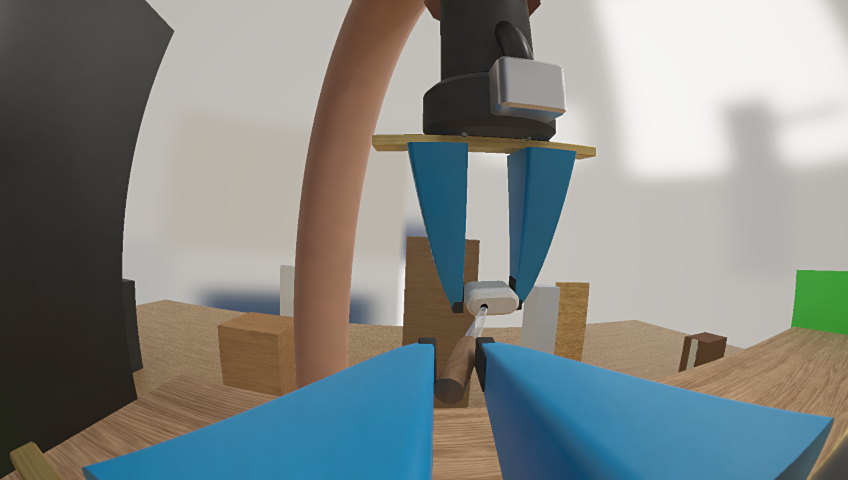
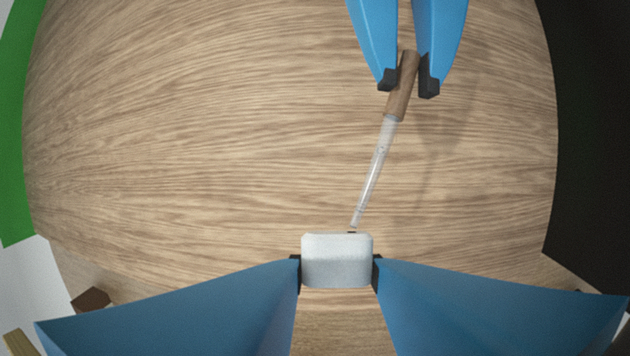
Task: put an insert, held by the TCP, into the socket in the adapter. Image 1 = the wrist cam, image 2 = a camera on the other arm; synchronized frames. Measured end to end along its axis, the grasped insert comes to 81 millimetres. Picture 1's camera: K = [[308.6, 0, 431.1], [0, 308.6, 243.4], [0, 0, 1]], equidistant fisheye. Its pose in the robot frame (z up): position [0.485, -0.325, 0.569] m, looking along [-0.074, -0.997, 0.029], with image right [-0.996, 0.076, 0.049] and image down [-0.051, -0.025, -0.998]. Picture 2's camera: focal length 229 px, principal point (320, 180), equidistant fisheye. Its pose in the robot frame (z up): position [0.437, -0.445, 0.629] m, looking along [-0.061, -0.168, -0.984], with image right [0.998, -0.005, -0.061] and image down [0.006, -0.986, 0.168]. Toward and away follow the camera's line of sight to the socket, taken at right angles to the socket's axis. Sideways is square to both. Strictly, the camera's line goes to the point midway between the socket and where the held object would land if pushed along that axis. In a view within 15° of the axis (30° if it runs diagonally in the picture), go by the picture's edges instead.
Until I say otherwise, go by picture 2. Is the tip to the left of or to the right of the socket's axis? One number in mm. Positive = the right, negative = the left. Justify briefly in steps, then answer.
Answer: Tip at (352, 226), socket at (351, 232)
Gap along the axis ≈ 2.0 mm
Pushed straight in, it lands at (352, 231)
Its miss has a component of 1.2 px to the right
Scale that way ≈ 2.45 px/mm
Offset = 1.2 / 2.45 = 0.5 mm
Answer: 0.5
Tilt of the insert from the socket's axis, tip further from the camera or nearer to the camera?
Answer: Further
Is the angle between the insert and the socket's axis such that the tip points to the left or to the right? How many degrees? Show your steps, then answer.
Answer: Tip at (352, 226)
50 mm back along its center line: (394, 113)
If it were straight, that would be at (352, 108)
The difference has a component of 41.0 px to the right
At about 2.35 px/mm, that's 41.0 / 2.35 = 17.4 mm
Its tail end leans asin(17.4 / 50) = 20° that way, so its tip points to the left
Answer: Left, 20 degrees
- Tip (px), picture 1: (483, 310)
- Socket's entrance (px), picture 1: (484, 307)
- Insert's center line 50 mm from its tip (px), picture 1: (467, 348)
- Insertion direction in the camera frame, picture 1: [-0.06, -0.20, 0.98]
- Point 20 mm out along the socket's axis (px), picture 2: (352, 182)
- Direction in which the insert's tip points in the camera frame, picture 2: [-0.35, 0.94, 0.06]
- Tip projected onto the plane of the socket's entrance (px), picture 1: (482, 308)
